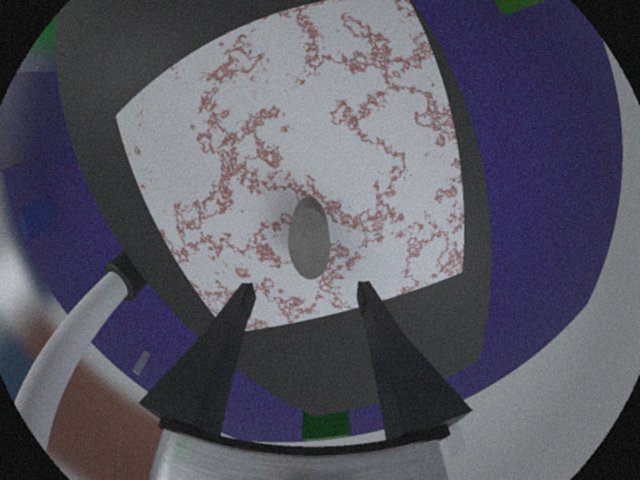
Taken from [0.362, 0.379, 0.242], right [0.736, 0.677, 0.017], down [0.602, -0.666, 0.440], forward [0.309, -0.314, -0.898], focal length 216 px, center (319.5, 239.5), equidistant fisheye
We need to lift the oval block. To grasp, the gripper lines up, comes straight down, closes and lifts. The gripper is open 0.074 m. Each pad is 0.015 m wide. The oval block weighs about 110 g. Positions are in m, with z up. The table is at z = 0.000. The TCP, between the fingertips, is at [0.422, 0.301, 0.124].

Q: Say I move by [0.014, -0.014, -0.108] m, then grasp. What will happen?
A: It's held firmly, and lifts cleanly.

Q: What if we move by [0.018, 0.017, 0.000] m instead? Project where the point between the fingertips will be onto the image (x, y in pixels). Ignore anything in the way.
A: [339, 290]

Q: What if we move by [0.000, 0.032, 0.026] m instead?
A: [341, 287]
